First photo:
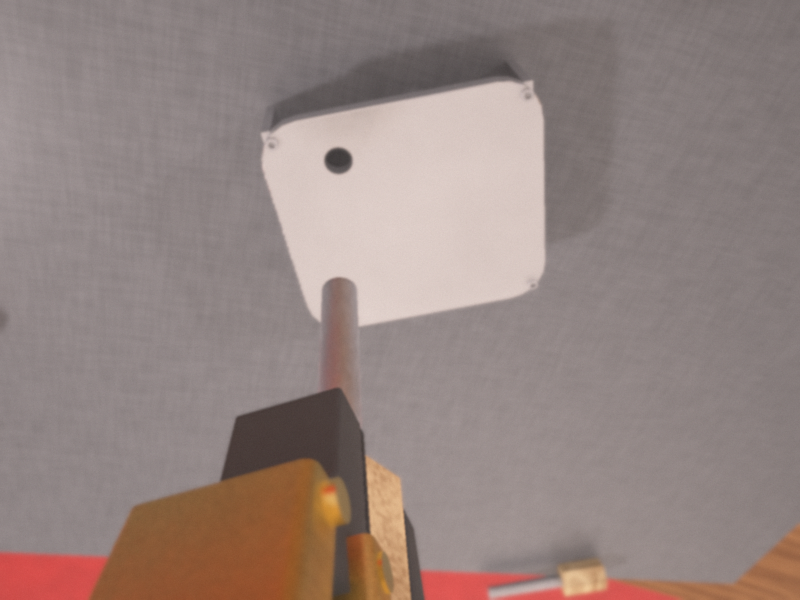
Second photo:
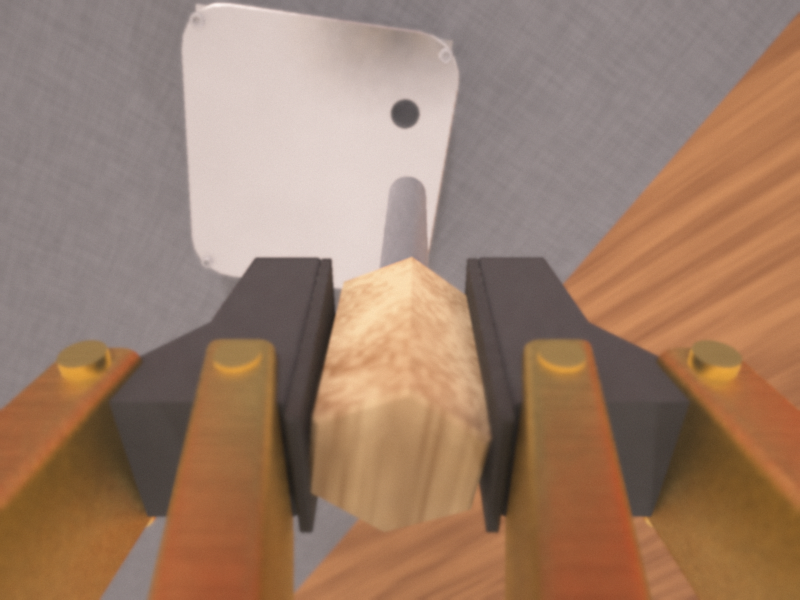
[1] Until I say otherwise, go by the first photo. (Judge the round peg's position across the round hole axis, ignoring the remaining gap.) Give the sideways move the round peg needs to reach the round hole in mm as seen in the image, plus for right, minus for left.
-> +1.1 mm
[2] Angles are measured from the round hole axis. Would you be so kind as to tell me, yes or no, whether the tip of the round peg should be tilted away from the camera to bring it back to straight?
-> Yes
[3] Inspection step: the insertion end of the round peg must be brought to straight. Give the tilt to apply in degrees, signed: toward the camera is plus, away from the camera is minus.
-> -2°
